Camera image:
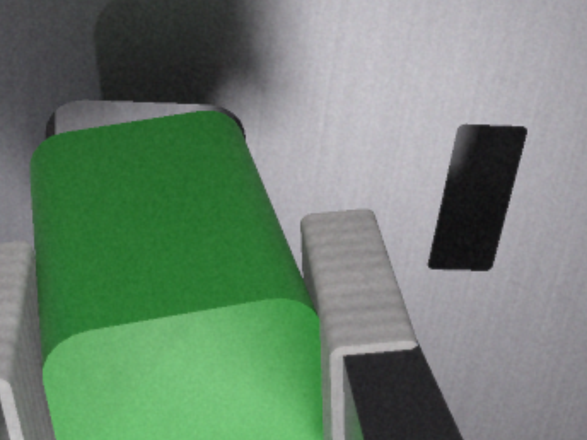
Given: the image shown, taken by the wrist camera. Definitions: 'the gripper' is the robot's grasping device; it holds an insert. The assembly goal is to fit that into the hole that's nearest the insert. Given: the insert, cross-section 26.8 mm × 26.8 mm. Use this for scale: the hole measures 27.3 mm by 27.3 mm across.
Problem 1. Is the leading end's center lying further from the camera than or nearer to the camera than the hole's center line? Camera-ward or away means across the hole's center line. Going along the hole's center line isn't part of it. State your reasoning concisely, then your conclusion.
Leading end at (145, 212), hole at (143, 189)
Gap along the axis ≈ 12.2 mm
Pushed straight in, it lands at (145, 163)
Its miss has a component of 25.6 px nearer to the camera
Scale that way ≈ 6.17 px/mm
Offset = 25.6 / 6.17 = 4.1 mm
Answer: nearer
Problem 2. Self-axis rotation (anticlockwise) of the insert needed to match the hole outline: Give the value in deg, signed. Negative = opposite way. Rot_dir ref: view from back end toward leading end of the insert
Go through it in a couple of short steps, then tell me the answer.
Across its leading end, its midline runs from (40, 229) to (247, 195)
Matched to the hole, that would run from (39, 215) to (247, 208)
So it's rolled about 9° anticlockwise
Answer: -9
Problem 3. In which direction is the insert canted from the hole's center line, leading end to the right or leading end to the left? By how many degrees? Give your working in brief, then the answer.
Leading end at (145, 212)
30 mm back along its center line: (180, 369)
If it were straight, that would be at (144, 369)
The difference has a component of 36.8 px to the right
At about 9.63 px/mm, that's 36.8 / 9.63 = 3.8 mm
Its back end leans asin(3.8 / 30) = 7° that way, so its leading end points to the left
Answer: left, 7°
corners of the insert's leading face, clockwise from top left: (22, 138), (240, 104), (253, 276), (57, 310)
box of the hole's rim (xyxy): [44, 98, 249, 271]
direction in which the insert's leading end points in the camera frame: [-0.16, -0.53, 0.84]
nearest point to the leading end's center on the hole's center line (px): (143, 238)
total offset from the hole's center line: 4.1 mm
